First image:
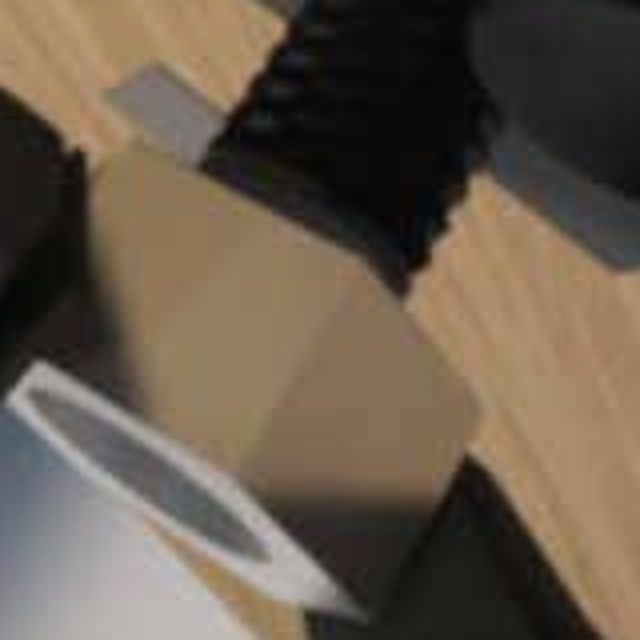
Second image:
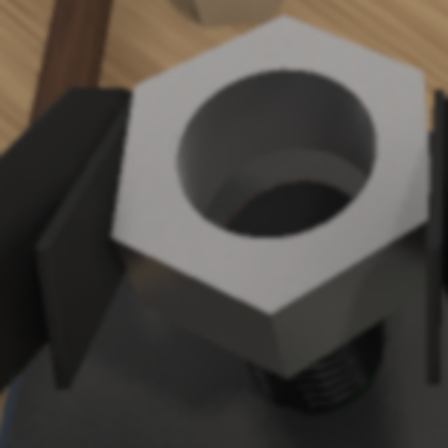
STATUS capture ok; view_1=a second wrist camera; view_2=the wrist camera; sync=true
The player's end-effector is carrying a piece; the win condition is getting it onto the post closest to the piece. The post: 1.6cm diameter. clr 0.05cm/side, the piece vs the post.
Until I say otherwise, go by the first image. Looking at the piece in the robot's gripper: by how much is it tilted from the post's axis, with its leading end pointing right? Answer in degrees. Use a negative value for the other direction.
0
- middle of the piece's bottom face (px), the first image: [265, 285]
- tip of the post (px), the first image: [295, 239]
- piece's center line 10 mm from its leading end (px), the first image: [178, 423]
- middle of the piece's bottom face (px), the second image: [292, 225]
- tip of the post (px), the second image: [296, 246]
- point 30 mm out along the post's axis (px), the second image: [257, 62]
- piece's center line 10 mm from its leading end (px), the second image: [282, 170]
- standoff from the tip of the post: 3.5 mm
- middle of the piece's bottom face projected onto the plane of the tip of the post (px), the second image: [296, 242]
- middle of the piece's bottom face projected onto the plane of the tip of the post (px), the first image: [293, 239]
